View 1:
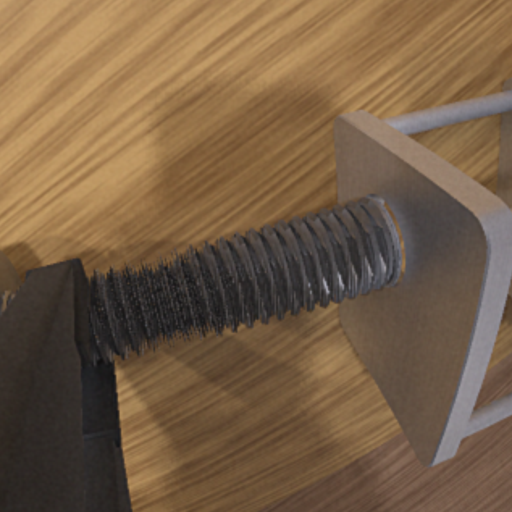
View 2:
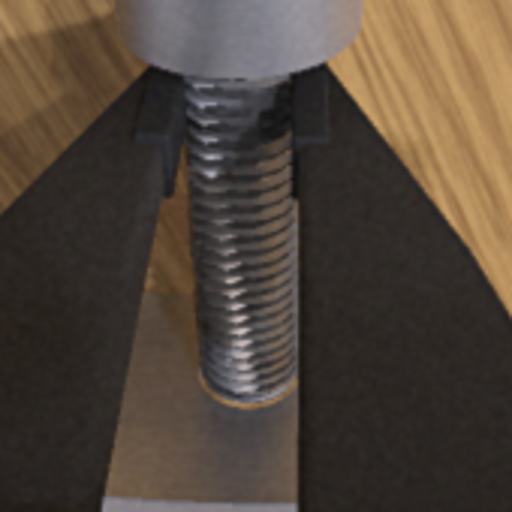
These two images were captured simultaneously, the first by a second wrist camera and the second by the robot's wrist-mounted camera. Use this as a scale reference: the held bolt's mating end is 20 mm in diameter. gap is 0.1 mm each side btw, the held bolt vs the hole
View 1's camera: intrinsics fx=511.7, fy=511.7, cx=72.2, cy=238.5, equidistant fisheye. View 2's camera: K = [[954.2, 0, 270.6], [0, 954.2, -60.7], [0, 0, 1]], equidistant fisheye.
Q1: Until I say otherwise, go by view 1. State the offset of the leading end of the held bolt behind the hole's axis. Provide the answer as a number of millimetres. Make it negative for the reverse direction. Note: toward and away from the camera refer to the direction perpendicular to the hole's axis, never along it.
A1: 0
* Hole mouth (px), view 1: (381, 240)
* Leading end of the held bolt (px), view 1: (380, 241)
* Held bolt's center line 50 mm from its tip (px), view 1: (153, 303)
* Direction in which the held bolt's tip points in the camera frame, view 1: [0.96, -0.25, -0.15]
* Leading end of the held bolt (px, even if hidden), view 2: (249, 369)
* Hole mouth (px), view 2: (249, 370)
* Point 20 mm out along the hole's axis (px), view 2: (247, 299)
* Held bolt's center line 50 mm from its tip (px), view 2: (243, 171)
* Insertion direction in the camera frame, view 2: [0.01, 0.93, 0.38]
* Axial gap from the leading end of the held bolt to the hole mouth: 0 mm
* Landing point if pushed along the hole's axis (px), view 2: (249, 370)
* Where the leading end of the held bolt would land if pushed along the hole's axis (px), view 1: (381, 241)
